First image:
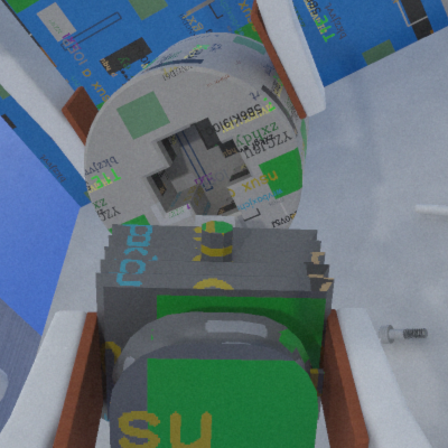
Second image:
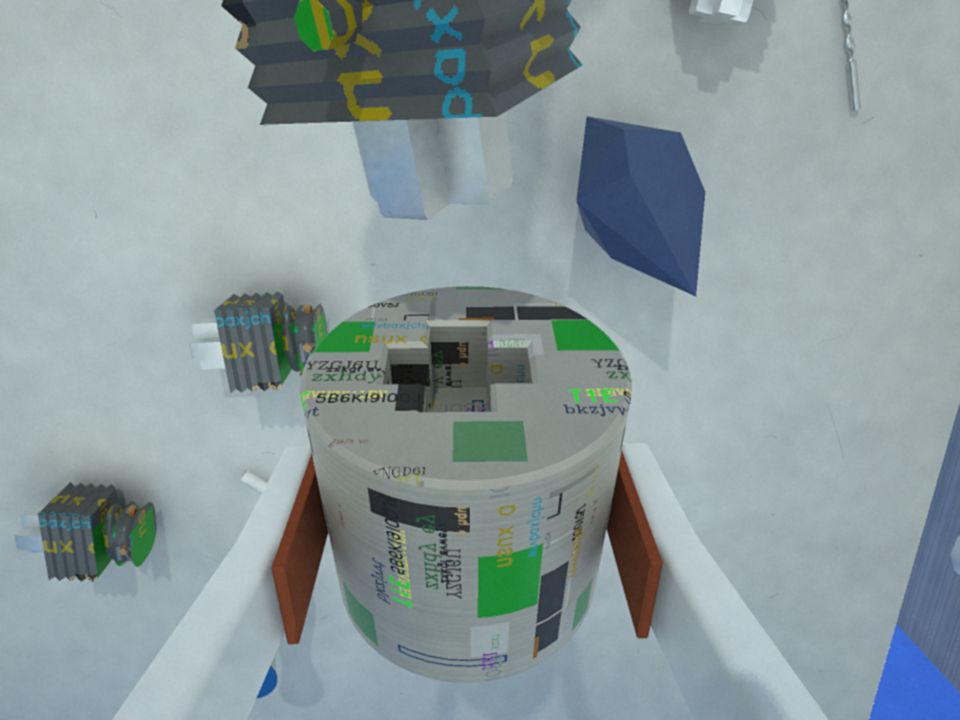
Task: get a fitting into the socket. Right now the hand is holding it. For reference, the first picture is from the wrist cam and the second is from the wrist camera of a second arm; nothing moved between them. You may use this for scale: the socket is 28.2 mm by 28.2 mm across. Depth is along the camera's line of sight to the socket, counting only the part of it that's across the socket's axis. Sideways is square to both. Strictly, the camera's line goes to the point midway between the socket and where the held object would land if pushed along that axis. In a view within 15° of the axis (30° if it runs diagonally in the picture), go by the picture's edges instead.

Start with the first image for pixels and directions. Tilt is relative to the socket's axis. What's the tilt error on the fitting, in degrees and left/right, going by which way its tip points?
8° left
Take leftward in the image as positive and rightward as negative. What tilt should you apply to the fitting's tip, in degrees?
-8°
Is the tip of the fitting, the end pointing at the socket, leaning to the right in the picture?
No
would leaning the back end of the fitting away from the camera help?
yes
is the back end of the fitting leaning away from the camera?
no
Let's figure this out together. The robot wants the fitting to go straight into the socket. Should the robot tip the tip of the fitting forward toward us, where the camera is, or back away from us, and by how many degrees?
Forward toward us, 5 degrees.
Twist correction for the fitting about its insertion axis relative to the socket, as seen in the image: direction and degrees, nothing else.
counterclockwise 29°
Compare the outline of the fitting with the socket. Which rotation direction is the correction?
Counterclockwise
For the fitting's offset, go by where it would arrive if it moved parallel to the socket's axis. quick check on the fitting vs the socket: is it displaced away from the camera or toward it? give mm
away from the camera, 7.3 mm
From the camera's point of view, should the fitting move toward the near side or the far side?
Toward the near side.
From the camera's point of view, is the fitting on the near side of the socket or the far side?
The far side.
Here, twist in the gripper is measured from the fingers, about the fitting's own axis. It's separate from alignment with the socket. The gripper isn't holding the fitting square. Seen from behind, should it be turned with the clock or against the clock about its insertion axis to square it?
It should be turned against the clock.
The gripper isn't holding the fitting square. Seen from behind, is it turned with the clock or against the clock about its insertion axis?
It's turned with the clock.
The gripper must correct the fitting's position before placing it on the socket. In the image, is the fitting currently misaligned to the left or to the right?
To the right
